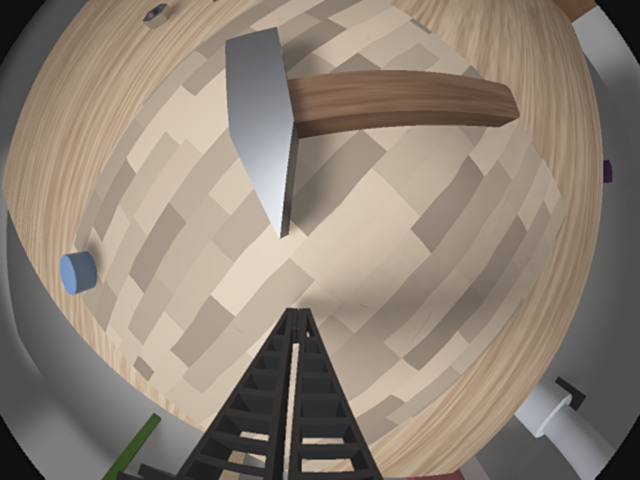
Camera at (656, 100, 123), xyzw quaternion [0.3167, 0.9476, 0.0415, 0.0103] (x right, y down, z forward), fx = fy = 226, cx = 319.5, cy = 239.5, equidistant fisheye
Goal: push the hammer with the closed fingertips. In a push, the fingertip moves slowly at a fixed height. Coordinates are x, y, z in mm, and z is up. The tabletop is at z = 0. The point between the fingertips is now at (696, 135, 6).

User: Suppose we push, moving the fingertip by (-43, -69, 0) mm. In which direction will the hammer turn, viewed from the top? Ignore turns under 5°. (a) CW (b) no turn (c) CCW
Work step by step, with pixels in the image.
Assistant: The push goes from (298, 316) to (282, 167).
In the image, it goes mostly up.
The center of mass is at (276, 104). Projected to the push's height, it's at (279, 112).
The push's line passes through the center of mass.
Pushing up, through the center of mass, slides it with almost no turn.
Answer: b
